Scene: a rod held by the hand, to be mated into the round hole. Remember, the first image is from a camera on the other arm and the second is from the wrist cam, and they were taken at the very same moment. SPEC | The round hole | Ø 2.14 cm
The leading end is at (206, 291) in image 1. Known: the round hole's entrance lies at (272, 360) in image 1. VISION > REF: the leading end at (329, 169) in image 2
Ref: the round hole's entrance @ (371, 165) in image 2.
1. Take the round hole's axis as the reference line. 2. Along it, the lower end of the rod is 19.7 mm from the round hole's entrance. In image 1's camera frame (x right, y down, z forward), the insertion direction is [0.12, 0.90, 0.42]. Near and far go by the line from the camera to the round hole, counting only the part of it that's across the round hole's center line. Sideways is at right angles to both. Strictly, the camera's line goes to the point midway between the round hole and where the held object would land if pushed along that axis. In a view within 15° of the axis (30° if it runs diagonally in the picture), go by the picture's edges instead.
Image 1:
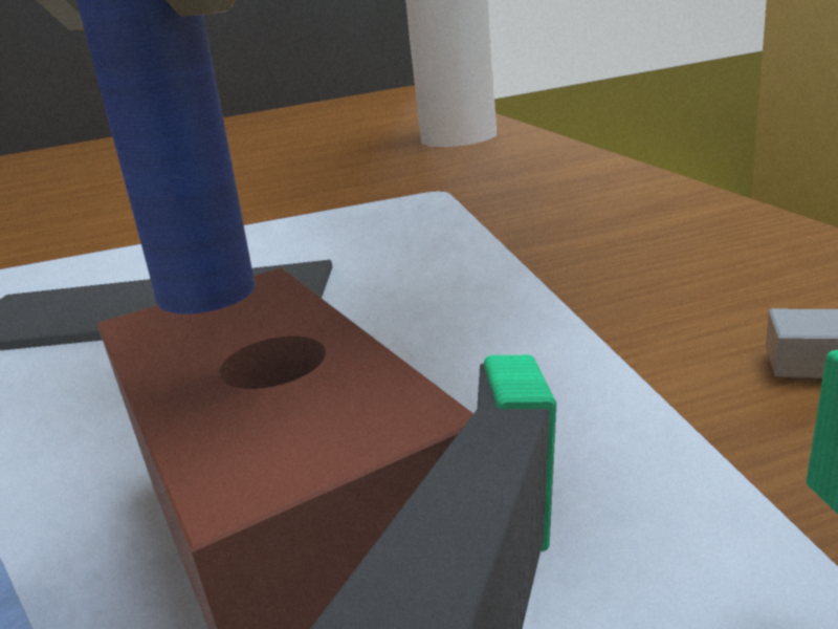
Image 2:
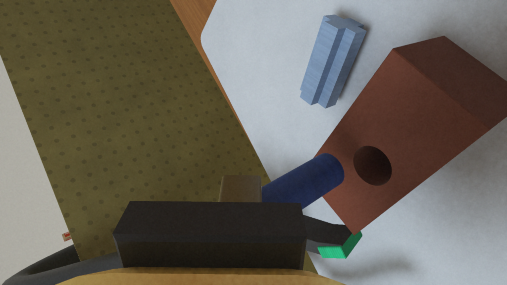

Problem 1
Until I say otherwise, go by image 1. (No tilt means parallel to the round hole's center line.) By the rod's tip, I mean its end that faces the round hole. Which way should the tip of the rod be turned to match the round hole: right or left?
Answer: Right

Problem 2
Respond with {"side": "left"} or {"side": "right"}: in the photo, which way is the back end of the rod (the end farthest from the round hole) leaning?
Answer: {"side": "right"}

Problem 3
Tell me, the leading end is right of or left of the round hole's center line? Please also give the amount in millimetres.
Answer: 9 mm left

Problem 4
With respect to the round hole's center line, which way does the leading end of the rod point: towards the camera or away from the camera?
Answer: Away

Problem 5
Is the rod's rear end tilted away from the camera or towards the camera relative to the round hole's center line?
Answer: Towards

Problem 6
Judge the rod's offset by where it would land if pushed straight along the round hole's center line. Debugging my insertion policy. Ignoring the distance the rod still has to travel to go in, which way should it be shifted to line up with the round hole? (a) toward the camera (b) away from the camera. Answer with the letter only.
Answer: b
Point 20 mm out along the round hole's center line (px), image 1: (251, 268)
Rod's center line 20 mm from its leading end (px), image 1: (181, 182)
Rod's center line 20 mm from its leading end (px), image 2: (301, 186)
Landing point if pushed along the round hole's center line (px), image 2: (353, 156)
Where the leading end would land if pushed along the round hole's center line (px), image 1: (231, 386)
